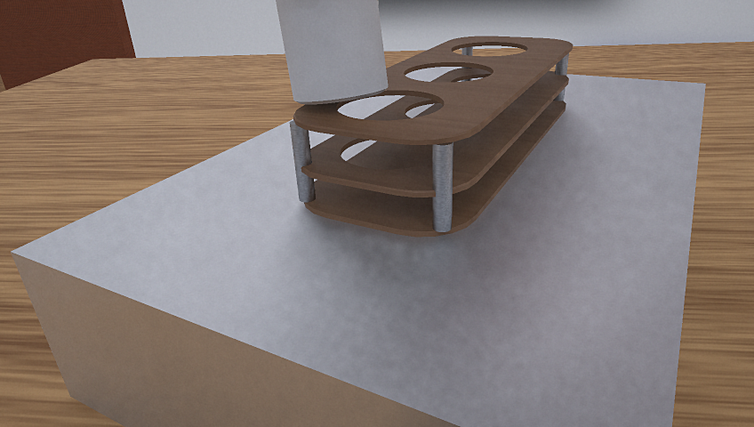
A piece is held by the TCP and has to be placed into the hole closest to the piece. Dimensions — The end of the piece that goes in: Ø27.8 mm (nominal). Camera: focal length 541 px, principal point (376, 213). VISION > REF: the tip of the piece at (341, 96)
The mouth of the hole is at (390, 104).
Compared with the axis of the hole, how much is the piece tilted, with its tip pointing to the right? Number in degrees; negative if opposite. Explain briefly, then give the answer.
Tip at (341, 96)
20 mm back along its center line: (330, 24)
If it were straight, that would be at (336, 24)
The difference has a component of 5.8 px to the left
At about 3.59 px/mm, that's 5.8 / 3.59 = 1.6 mm
Its back end leans asin(1.6 / 20) = 5° that way, so its tip points to the right
So: +5
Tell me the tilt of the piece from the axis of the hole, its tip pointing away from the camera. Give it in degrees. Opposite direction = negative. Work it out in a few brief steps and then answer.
If it were straight, the piece would be seen about 75° from end-on
It's seen about 83° from end-on
Its back end leans 83 - 75 = 8° further from the camera, so its tip points nearer to the camera
So: -8
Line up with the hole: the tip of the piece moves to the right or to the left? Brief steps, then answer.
Tip at (341, 96), hole at (390, 104)
Gap along the axis ≈ 2.1 mm
Pushed straight in, it lands at (342, 103)
Its miss has a component of 47.9 px to the left
Scale that way ≈ 3.43 px/mm
Offset = 47.9 / 3.43 = 14.0 mm
So: right
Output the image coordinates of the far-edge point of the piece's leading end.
(343, 91)
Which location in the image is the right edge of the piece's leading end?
(383, 90)
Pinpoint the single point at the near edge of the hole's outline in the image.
(393, 120)
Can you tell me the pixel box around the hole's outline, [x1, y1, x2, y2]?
[336, 90, 444, 120]
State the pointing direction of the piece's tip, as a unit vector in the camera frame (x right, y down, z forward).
[0.13, 0.94, 0.33]
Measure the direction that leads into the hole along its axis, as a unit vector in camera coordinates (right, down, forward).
[0.05, 0.89, 0.46]
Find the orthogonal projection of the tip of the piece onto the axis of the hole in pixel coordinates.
(389, 96)
